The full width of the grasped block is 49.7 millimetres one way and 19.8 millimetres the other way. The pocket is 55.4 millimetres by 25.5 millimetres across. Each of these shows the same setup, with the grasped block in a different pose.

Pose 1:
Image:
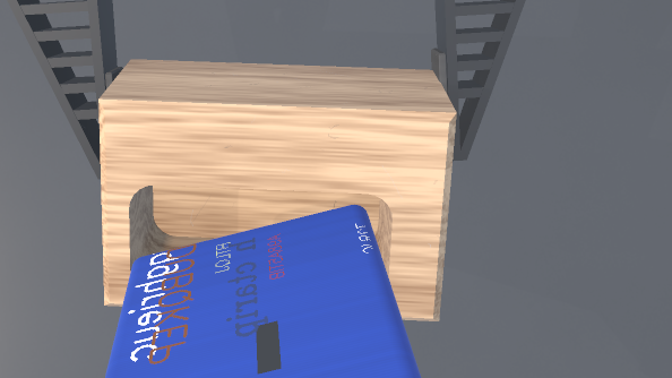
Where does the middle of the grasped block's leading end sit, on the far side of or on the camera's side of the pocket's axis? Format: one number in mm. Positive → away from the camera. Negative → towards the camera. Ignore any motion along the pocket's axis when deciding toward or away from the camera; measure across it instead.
3.3
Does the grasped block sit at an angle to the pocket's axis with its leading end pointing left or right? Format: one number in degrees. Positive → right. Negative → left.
-4.7
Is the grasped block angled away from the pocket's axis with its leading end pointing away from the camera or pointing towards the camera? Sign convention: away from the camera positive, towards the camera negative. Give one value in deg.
-0.3
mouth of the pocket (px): [259, 245]
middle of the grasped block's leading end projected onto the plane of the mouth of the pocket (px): [259, 259]
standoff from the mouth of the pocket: 5.0 mm

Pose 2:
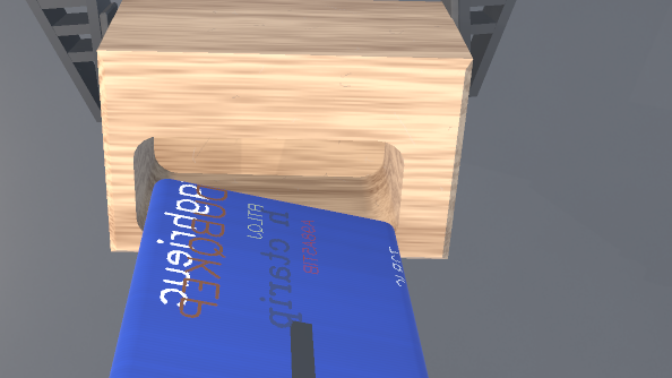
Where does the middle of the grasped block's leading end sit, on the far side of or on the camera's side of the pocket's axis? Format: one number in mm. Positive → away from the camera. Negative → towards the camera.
7.2
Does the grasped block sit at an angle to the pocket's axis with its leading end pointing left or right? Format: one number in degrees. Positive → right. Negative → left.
-0.7
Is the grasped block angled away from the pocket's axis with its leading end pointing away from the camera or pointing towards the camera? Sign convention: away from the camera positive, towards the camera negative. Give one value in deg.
0.2
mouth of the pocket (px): [268, 192]
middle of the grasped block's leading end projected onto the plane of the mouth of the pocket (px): [267, 221]
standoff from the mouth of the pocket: 6.1 mm

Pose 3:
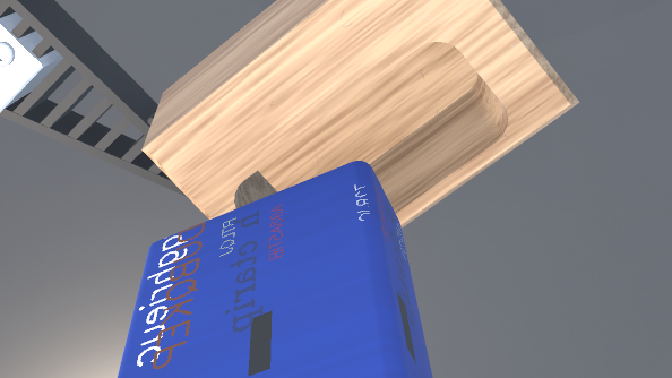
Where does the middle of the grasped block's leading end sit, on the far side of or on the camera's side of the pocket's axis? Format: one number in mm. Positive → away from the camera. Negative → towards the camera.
14.4
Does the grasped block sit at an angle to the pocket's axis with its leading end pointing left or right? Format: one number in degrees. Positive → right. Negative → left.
0.9
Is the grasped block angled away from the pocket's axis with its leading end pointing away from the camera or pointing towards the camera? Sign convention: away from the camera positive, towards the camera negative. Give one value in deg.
-5.2
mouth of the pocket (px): [368, 161]
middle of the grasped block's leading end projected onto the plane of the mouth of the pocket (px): [273, 233]
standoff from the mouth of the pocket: 1.9 mm

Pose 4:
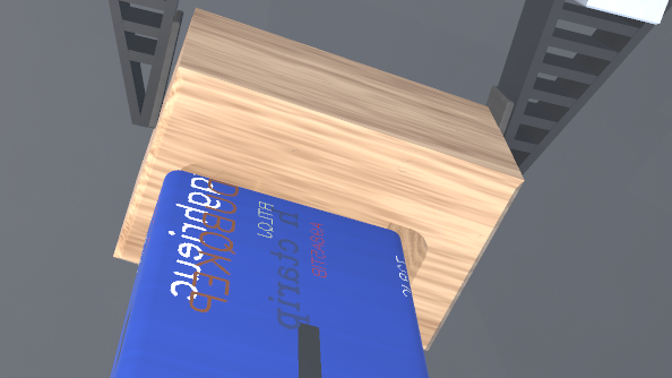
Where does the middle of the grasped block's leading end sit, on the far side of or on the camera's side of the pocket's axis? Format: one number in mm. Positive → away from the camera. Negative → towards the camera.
-3.9
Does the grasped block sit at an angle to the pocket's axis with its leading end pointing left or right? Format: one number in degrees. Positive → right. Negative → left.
0.0
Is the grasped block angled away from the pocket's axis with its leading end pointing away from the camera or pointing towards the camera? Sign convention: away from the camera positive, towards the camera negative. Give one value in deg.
0.0
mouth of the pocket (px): [289, 245]
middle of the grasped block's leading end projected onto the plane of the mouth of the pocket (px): [273, 229]
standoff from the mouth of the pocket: 2.7 mm

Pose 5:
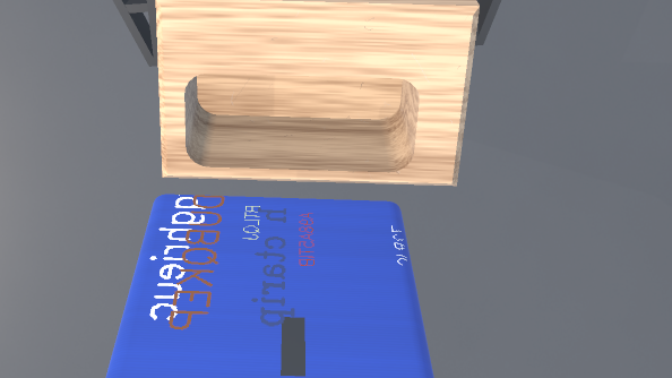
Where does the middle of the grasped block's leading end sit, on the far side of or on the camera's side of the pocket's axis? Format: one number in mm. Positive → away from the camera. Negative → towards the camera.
6.9
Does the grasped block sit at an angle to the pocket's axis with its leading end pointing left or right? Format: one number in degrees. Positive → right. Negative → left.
0.3
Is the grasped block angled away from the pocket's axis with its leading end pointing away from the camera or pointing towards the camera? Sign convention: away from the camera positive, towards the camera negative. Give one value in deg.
-0.2
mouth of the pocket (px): [300, 124]
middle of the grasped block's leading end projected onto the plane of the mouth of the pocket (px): [278, 149]
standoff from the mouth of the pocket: 35.2 mm

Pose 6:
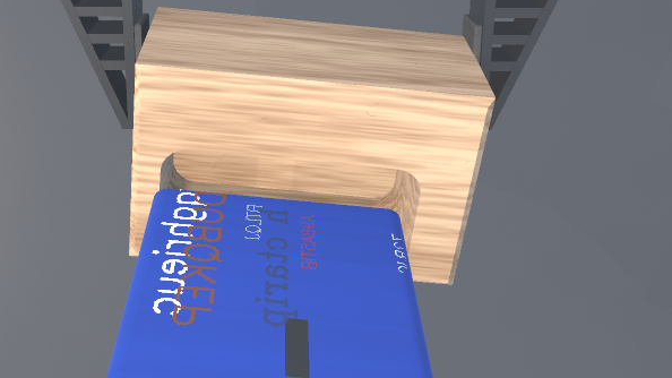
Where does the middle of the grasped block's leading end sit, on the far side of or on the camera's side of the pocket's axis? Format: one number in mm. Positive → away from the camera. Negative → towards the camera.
-0.2
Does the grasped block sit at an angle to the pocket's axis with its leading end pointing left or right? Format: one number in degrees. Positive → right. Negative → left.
0.1
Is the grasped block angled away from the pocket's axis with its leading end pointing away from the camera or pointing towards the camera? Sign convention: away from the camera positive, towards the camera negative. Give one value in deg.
0.4
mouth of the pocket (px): [287, 210]
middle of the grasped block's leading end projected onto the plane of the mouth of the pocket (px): [274, 209]
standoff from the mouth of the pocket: 10.1 mm

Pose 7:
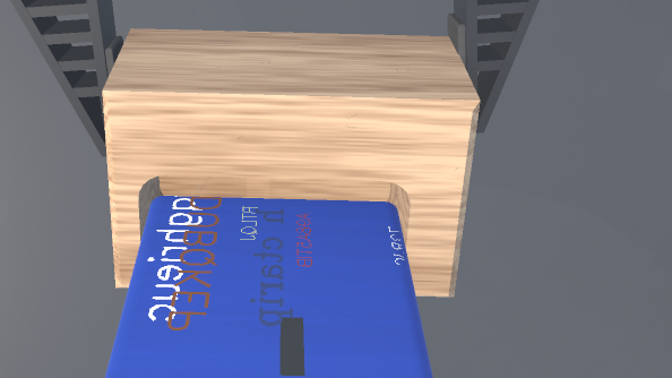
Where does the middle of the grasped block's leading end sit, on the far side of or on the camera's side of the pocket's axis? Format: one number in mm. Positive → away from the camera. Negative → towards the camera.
0.0
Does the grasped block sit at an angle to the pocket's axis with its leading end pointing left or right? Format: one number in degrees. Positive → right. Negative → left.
0.0
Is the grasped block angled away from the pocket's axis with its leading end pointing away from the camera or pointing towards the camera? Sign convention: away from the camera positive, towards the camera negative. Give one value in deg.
0.0
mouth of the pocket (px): [273, 231]
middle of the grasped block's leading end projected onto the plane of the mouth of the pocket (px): [273, 231]
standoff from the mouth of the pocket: 2.3 mm

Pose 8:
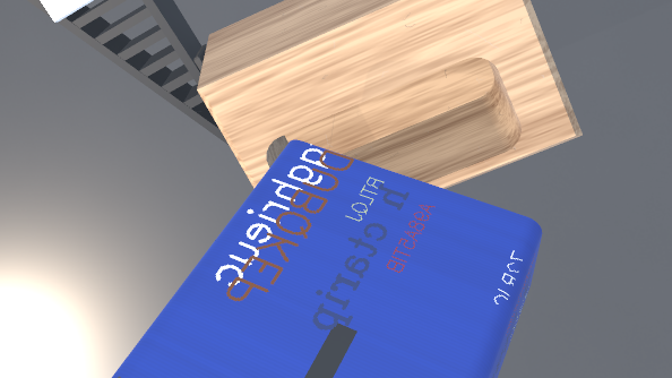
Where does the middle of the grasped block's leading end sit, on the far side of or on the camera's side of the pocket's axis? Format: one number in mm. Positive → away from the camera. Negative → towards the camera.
-3.4
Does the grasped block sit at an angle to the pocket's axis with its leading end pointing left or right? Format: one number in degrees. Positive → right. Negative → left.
30.1
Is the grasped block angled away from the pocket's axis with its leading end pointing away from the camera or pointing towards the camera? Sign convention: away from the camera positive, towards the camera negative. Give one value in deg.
-6.3
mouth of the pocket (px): [392, 144]
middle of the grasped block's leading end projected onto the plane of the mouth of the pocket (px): [387, 132]
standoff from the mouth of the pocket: 31.0 mm
